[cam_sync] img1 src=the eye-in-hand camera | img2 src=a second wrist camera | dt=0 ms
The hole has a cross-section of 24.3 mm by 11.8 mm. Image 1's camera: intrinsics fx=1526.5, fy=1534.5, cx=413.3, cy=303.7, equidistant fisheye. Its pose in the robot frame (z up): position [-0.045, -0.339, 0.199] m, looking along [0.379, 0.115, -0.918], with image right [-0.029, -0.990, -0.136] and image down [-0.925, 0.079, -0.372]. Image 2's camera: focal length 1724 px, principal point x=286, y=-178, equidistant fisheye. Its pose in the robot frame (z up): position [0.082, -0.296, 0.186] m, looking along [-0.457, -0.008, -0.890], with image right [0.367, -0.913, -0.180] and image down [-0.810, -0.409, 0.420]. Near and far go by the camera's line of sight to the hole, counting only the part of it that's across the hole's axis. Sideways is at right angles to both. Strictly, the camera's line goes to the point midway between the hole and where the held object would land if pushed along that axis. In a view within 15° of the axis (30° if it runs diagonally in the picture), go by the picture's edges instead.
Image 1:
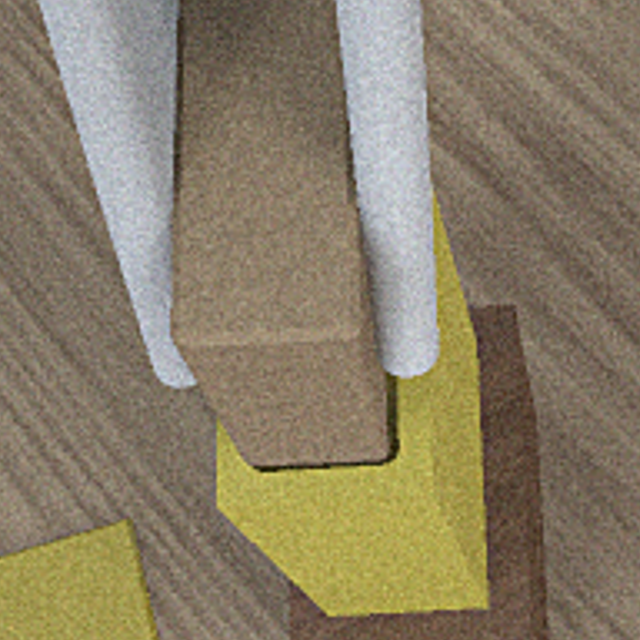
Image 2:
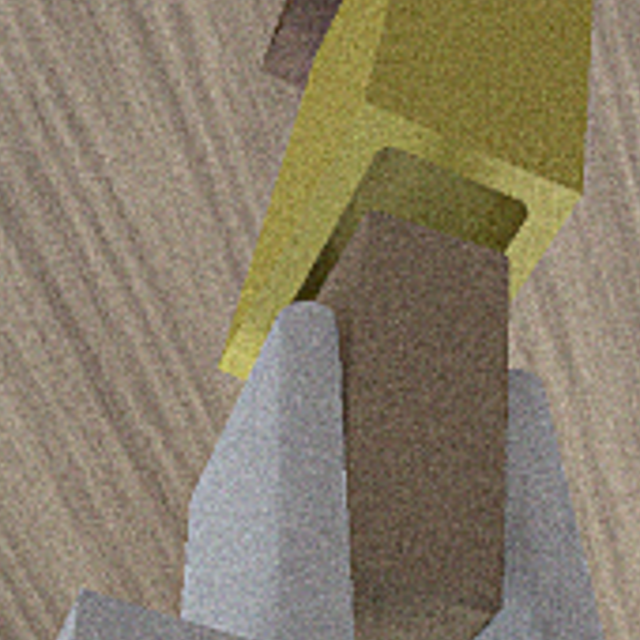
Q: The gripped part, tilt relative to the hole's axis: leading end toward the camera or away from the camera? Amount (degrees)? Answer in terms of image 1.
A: away, 5°

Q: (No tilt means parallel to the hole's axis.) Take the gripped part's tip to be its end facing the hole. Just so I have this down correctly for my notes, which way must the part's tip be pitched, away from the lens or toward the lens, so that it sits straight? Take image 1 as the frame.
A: Toward

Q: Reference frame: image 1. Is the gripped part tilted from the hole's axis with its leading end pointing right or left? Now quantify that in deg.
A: left, 4°

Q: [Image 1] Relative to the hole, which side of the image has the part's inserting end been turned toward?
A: Left

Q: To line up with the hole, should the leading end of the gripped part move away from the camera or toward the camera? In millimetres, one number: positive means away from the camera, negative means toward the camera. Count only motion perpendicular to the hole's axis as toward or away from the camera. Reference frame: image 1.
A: +1

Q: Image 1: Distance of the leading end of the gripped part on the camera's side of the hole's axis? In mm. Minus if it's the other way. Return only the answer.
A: +1
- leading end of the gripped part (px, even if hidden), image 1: x=312, y=316
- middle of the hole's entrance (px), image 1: x=321, y=320
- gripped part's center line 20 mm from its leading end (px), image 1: x=282, y=216
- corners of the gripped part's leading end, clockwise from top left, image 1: x=250, y=187, x=371, y=180, x=380, y=454, x=251, y=460
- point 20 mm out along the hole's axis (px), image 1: x=265, y=212
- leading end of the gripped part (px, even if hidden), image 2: x=376, y=330
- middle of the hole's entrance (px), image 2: x=389, y=288
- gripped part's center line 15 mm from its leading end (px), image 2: x=361, y=491
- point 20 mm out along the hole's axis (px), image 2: x=348, y=482
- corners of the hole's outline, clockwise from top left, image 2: x=382, y=141, x=534, y=206, x=395, y=417, x=257, y=361
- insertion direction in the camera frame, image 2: [0.18, -0.42, 0.89]
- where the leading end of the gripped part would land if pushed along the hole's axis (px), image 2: x=383, y=298
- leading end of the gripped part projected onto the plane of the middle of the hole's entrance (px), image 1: x=321, y=333

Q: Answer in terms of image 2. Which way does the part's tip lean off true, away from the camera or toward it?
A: Toward

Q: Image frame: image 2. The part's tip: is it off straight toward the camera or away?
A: Toward, by 4°.
